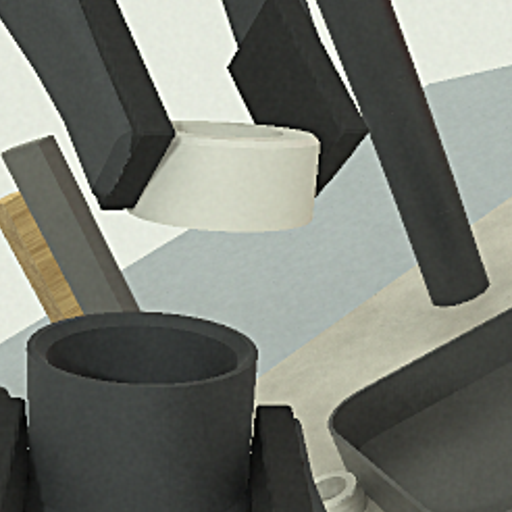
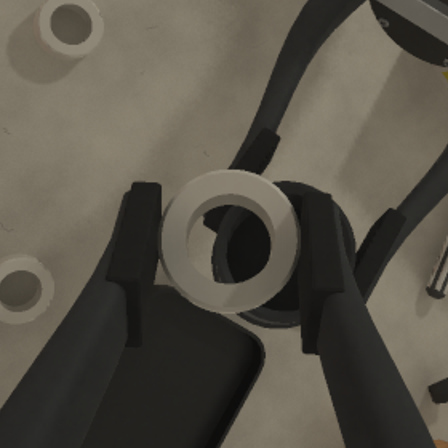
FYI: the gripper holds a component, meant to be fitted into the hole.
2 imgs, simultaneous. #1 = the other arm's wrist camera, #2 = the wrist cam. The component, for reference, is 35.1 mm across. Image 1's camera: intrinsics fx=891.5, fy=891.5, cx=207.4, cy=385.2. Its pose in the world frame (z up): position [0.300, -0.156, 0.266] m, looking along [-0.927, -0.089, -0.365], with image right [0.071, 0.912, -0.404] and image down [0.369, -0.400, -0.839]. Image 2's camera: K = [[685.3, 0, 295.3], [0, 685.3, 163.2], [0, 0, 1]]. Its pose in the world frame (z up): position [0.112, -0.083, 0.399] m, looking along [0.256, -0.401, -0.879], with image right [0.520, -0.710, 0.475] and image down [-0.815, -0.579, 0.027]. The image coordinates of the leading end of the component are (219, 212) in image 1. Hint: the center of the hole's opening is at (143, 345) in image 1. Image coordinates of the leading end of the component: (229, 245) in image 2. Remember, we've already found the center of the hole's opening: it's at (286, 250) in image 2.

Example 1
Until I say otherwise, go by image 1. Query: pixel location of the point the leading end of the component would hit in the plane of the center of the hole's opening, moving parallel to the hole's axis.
(212, 329)
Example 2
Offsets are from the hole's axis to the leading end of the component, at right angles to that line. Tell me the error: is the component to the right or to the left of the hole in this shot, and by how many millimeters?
To the right, 13.1 millimeters
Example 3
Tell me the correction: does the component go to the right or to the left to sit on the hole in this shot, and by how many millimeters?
To the left, 13.1 millimeters
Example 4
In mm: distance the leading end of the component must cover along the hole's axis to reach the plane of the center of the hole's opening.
23.3 mm
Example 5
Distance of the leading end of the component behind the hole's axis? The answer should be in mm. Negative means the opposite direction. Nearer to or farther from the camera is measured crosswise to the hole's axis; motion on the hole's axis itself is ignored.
11.2
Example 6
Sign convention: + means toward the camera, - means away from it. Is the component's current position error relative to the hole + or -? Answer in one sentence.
The error is -.
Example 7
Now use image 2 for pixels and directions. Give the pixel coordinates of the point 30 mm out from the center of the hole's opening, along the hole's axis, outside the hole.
(296, 236)
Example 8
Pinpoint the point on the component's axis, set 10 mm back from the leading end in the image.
(229, 240)
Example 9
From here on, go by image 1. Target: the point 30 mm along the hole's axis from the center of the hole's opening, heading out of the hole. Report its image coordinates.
(148, 181)
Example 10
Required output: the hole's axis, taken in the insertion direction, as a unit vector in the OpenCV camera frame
[-0.05, 0.93, 0.37]
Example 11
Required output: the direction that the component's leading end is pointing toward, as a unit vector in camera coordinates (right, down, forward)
[-0.05, 0.93, 0.37]
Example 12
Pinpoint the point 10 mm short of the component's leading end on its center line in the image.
(222, 158)
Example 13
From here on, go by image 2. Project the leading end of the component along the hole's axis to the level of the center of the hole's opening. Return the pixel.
(228, 255)
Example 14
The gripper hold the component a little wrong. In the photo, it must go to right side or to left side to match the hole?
Right side
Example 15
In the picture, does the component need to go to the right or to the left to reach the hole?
It needs to go to the right.
